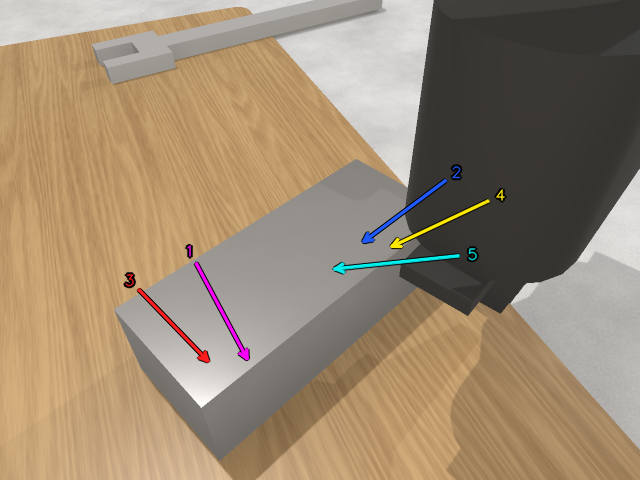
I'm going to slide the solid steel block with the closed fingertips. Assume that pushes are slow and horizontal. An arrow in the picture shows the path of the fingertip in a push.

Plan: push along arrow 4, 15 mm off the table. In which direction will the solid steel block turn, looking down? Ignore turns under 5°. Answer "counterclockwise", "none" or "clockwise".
none
